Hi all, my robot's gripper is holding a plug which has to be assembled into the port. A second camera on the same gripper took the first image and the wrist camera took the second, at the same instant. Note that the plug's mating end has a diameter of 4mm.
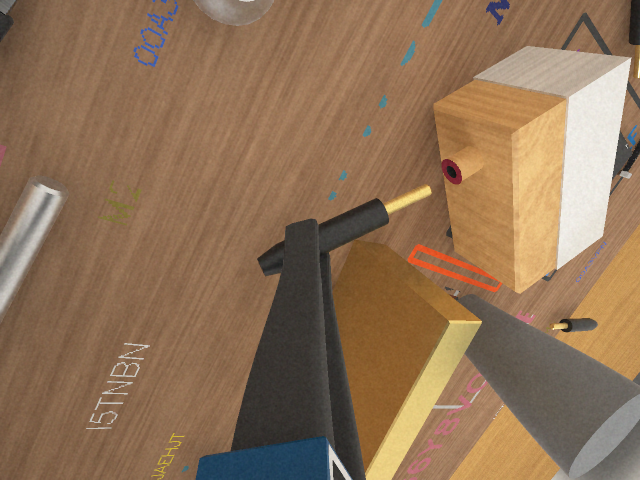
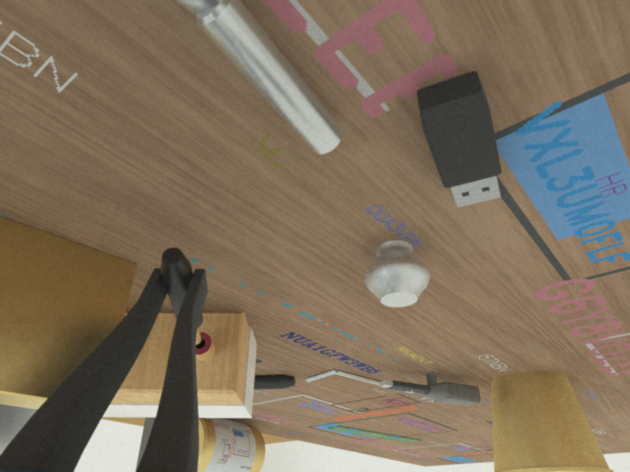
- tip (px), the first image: (429, 188)
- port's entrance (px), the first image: (451, 171)
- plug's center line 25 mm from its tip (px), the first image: (361, 220)
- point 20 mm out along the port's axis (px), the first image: (404, 201)
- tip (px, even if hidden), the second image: (196, 340)
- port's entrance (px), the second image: (199, 343)
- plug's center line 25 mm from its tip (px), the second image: (187, 310)
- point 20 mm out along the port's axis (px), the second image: (188, 325)
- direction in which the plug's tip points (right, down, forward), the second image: [-0.08, 0.59, 0.80]
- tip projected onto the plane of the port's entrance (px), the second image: (202, 350)
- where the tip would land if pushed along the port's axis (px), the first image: (457, 171)
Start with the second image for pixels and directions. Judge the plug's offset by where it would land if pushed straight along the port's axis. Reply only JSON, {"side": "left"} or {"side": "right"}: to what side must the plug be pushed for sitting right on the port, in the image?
{"side": "left"}
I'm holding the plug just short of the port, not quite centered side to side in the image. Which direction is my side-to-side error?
Rightward.
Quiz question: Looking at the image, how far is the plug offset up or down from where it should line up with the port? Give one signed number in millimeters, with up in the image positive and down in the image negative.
-2.9 mm
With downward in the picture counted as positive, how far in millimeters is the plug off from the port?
+2.9 mm
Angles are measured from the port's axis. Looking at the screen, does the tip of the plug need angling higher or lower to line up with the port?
Higher
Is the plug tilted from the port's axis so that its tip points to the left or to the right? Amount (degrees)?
5.4° left
